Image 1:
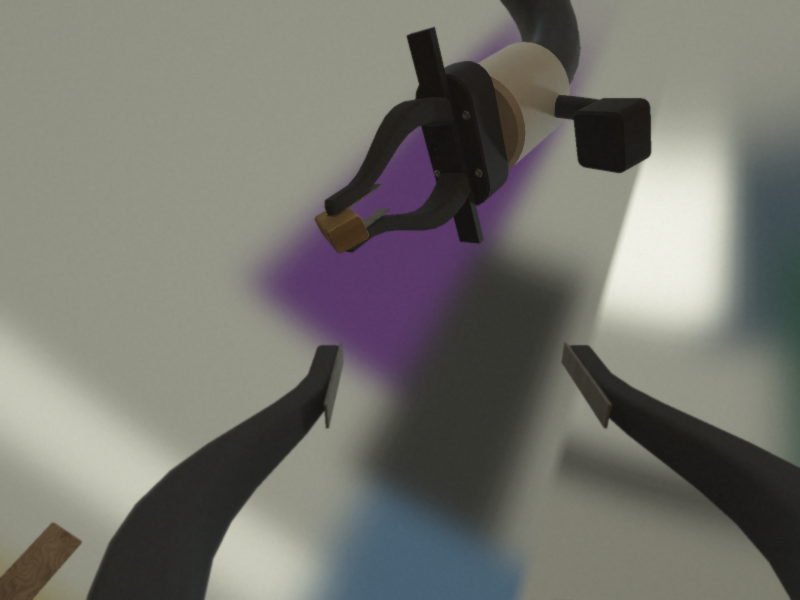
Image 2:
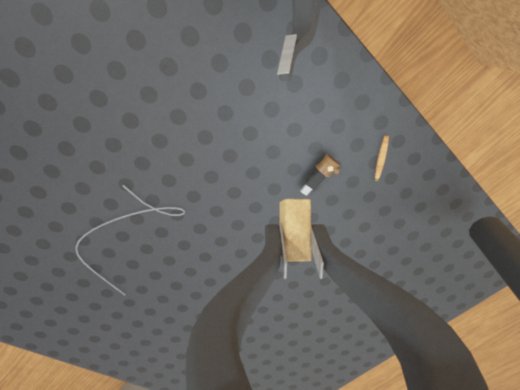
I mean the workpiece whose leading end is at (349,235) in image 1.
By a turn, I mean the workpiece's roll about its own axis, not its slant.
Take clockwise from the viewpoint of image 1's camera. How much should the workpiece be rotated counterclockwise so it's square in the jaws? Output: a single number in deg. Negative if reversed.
-5.0
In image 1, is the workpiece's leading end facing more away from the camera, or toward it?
Toward
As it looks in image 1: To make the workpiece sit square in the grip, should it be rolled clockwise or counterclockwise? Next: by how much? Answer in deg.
Clockwise, 5.0°
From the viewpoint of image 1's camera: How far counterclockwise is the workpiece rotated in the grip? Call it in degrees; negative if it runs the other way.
5.0
